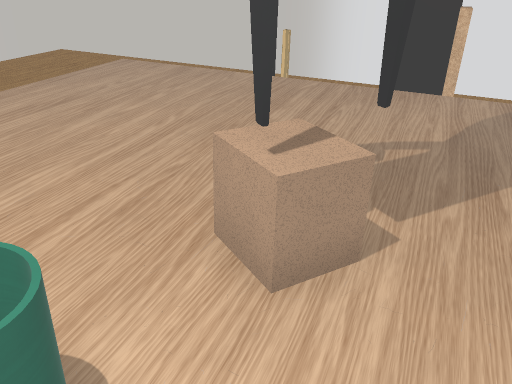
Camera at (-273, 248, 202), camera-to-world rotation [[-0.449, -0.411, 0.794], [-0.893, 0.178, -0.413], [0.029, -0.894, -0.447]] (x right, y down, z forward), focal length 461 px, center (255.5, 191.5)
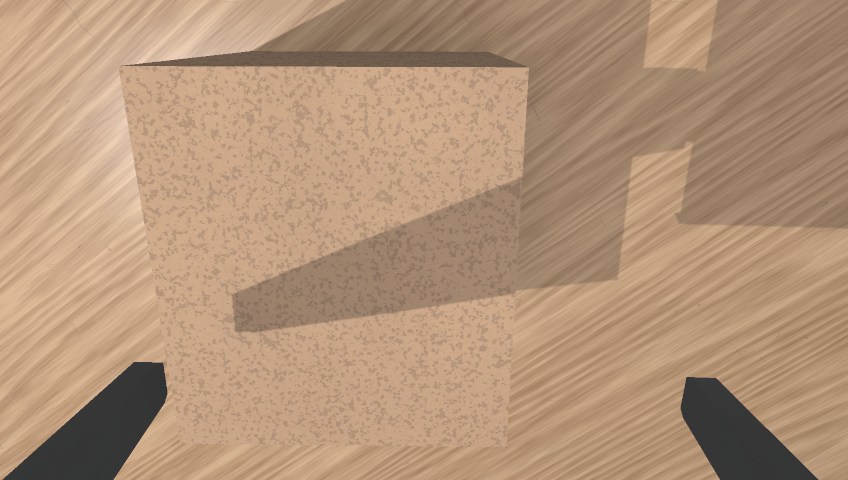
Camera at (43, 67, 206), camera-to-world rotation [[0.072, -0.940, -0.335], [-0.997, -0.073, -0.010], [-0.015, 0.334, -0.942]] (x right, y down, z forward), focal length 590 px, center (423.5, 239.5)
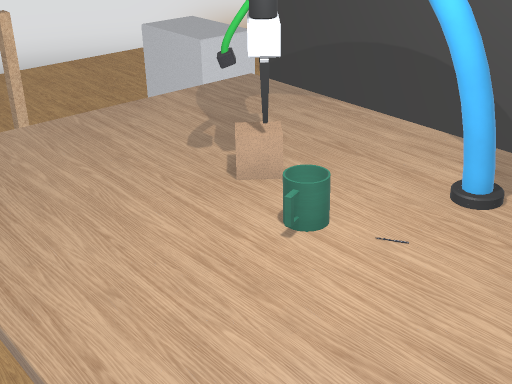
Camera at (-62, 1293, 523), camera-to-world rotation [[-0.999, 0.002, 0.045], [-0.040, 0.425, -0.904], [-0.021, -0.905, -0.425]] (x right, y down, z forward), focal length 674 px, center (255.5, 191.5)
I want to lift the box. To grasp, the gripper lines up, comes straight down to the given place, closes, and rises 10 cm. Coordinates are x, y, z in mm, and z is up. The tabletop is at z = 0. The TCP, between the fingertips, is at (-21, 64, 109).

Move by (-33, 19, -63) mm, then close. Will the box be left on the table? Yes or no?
No
